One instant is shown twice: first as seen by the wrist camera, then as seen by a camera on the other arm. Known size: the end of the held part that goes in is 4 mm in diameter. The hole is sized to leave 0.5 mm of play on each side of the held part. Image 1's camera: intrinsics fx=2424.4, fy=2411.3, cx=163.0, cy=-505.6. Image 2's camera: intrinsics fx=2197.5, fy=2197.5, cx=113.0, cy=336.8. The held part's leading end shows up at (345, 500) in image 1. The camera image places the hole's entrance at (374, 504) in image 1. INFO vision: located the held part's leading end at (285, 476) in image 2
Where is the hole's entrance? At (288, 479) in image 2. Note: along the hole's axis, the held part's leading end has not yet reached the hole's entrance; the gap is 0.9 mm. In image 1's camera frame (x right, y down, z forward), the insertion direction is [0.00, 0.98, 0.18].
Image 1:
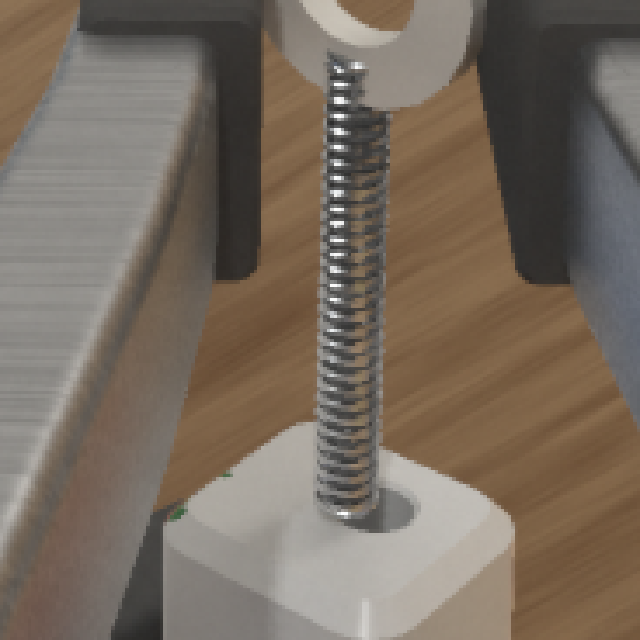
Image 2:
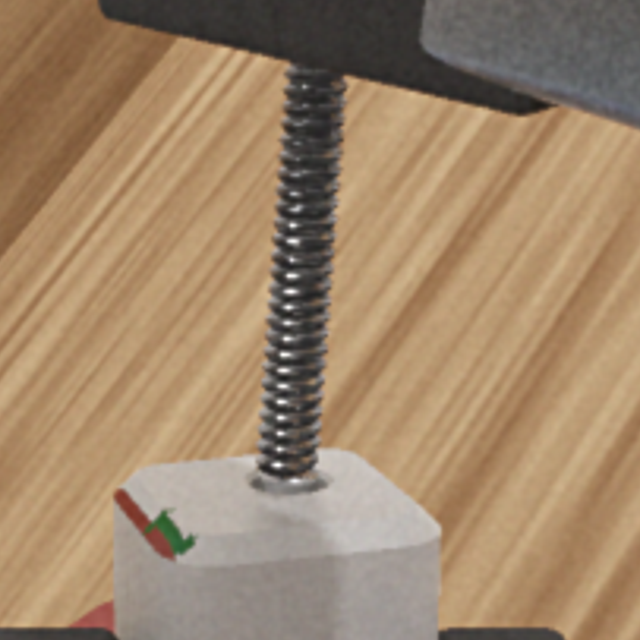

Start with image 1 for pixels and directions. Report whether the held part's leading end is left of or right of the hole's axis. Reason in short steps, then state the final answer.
Tip at (345, 500), hole at (374, 504)
Gap along the axis ≈ 0.9 mm
Pushed straight in, it lands at (345, 513)
Its miss has a component of 28.7 px left
Scale that way ≈ 16.62 px/mm
Offset = 28.7 / 16.62 = 1.7 mm
Answer: left

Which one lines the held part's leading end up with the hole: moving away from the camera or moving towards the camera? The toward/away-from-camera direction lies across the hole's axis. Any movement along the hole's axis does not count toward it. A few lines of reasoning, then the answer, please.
Image 1: tip at (345, 500), hole at (374, 504)
Image 2: tip at (285, 476), hole at (288, 479)
Let g be the gap along the axis, d the offset away from image 1's camera, and s the offset to the right in image 1
s ≈ -1.7 mm
In image 1 it looks 0.2 mm out along the axis: 0.84 g + 0.55 d = 0.2
In image 2 it looks -0.2 mm across the axis (right is positive): -0.81 d + 0.58 s = -0.2
Solving: g = 0.9 mm, d = -1.0 mm
Answer: away

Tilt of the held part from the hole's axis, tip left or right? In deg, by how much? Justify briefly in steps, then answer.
Tip at (345, 500)
30 mm back along its center line: (359, 49)
If it were straight, that would be at (353, 33)
The difference has a component of 5.7 px right
At about 17.45 px/mm, that's 5.7 / 17.45 = 0.3 mm
Its tail end leans asin(0.3 / 30) = 1° that way, so its tip points left
Answer: left, 1°

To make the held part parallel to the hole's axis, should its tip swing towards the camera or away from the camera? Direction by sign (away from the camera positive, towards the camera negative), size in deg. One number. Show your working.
If it were straight, the held part would be seen about 57° from end-on
It's seen about 53° from end-on
Its tail end leans 57 - 53 = 4° towards the camera, so its tip points away from the camera
Answer: -4
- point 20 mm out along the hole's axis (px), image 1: (380, 199)
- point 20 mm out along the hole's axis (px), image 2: (291, 163)
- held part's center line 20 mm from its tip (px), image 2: (310, 158)
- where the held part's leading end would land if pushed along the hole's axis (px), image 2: (285, 490)

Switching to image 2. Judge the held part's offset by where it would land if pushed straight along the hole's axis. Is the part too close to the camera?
Yes.

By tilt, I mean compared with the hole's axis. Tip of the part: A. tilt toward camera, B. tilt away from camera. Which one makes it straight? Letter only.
A

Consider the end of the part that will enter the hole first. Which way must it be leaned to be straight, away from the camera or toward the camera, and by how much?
Toward the camera, 2°
